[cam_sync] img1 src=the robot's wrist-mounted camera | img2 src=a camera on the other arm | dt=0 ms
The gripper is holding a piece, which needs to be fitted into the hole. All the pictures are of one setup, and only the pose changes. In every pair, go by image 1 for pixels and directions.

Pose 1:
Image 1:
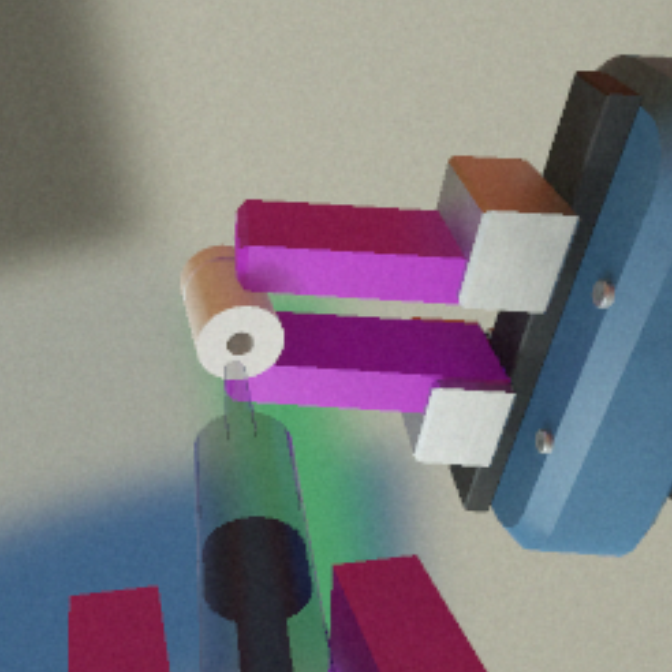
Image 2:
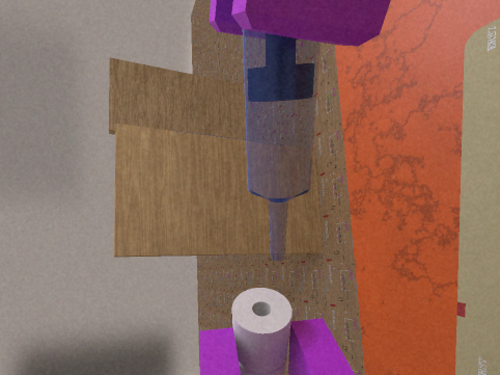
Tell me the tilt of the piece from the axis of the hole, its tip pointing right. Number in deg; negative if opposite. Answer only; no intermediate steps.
7
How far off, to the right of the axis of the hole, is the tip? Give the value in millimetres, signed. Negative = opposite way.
-2.4
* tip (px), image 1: [234, 369]
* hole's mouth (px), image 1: [240, 344]
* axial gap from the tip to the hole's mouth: 14.6 mm

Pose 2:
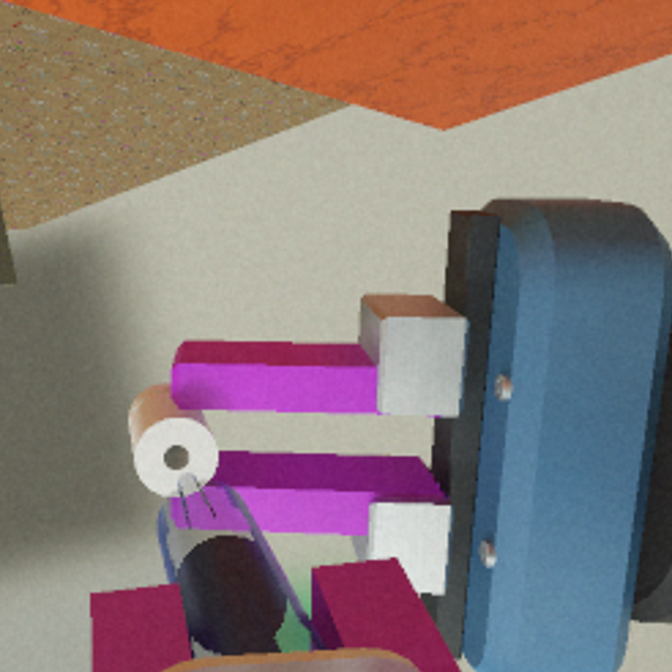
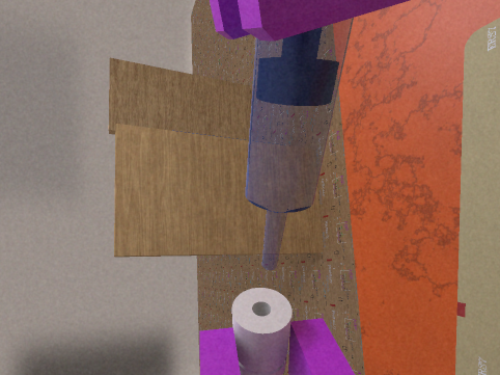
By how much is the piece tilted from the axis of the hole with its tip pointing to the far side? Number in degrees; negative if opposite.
4
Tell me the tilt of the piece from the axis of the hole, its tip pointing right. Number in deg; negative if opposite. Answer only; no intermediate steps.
-2
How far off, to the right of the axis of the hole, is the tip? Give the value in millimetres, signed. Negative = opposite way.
0.7
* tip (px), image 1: [187, 482]
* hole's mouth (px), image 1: [176, 457]
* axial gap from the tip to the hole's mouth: 16.1 mm
